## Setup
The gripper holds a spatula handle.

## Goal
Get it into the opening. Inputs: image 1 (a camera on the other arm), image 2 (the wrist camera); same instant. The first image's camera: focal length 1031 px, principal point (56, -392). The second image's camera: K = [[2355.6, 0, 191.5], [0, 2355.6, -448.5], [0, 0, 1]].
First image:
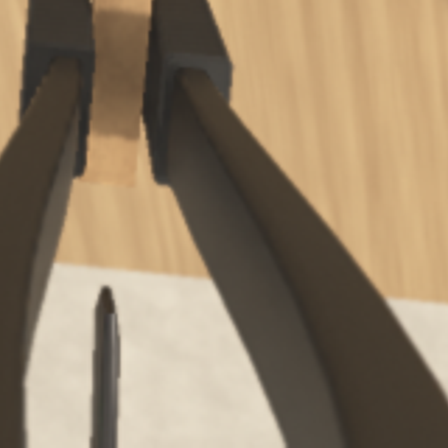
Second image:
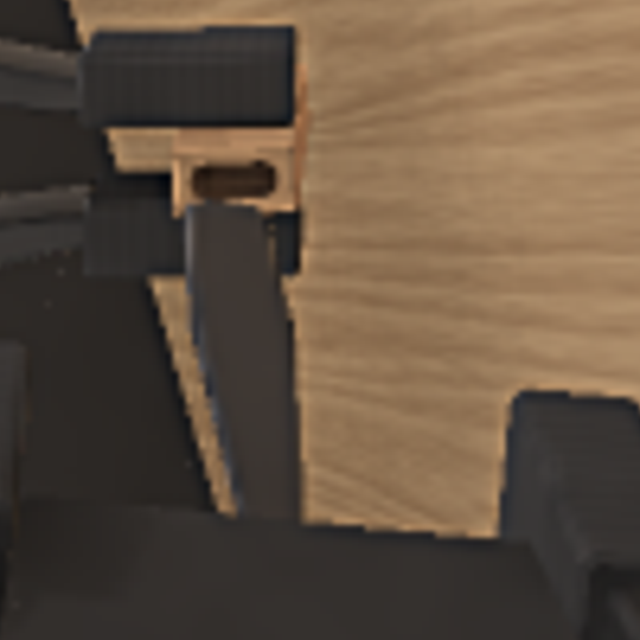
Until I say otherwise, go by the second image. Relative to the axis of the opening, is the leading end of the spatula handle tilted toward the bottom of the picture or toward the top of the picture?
down
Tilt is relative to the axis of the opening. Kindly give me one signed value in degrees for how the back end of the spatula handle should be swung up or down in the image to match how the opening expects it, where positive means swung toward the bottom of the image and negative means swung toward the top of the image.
+4°
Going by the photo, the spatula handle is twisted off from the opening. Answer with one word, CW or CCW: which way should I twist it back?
CCW
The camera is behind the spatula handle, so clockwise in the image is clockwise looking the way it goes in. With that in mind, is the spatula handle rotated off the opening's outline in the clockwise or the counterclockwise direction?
It's rotated off in the clockwise direction.
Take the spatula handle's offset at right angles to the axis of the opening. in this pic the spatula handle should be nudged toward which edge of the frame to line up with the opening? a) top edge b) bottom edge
b
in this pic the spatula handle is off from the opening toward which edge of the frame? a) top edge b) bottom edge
a
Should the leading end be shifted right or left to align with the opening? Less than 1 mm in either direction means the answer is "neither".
neither
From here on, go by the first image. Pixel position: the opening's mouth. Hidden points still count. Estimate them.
(106, 159)
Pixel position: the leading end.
(108, 299)
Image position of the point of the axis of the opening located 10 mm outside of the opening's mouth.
(99, 231)
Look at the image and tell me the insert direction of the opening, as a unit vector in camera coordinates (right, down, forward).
[0.09, -1.00, 0.00]
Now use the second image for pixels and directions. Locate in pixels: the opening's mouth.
(233, 181)
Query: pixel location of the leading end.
(223, 209)
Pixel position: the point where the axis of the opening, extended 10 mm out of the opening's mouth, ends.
(227, 205)
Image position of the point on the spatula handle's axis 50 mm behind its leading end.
(243, 336)
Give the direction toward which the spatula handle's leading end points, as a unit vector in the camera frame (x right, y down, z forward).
[-0.02, 0.08, 1.00]
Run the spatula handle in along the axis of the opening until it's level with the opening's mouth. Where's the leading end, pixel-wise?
(235, 162)
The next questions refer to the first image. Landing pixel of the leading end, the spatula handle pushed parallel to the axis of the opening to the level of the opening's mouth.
(120, 159)
